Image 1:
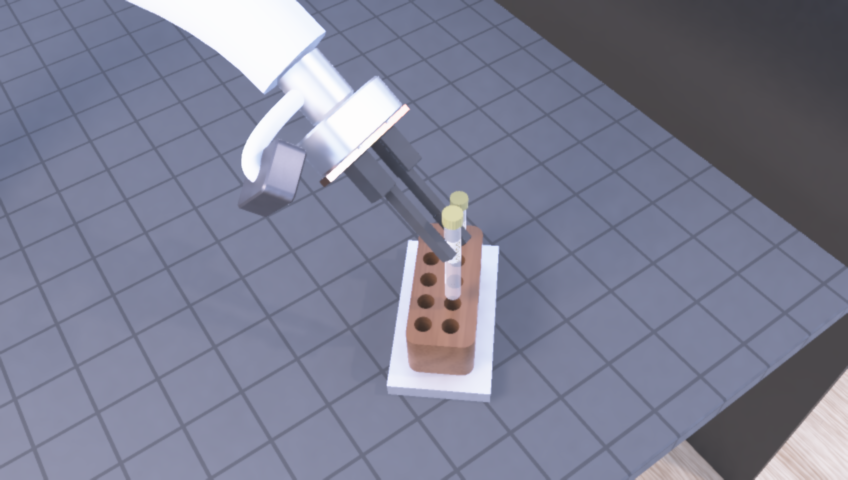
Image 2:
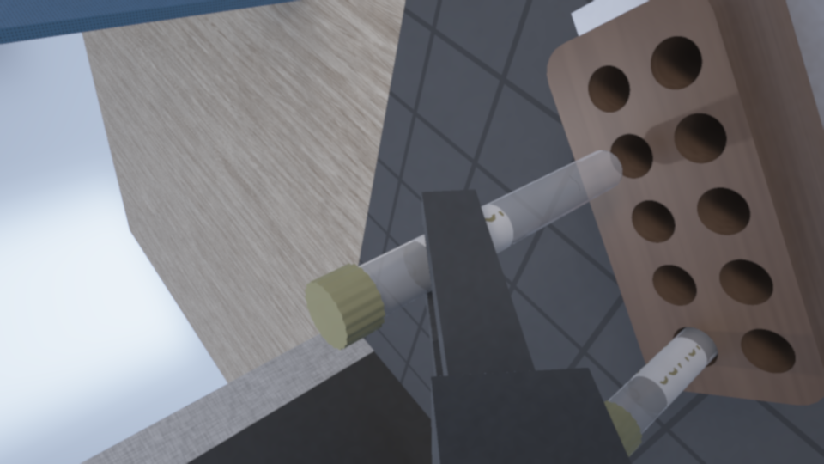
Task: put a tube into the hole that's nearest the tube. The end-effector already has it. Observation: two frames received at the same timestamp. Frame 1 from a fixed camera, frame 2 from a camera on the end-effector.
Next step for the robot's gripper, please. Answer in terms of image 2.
It's lined up and straight, so push it straight in.
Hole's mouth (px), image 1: [452, 303]
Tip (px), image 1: [452, 294]
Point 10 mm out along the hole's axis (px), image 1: [452, 297]
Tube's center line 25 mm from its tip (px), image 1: [452, 277]
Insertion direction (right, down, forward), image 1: [0.03, 0.62, 0.78]
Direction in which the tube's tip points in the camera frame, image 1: [0.03, 0.62, 0.78]
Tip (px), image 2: [605, 168]
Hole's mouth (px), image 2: [630, 156]
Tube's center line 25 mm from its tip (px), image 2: [560, 192]
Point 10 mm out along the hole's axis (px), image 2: [615, 164]
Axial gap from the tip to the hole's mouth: 15.0 mm
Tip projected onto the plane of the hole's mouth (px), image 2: [629, 156]
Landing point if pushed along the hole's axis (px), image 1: [452, 303]
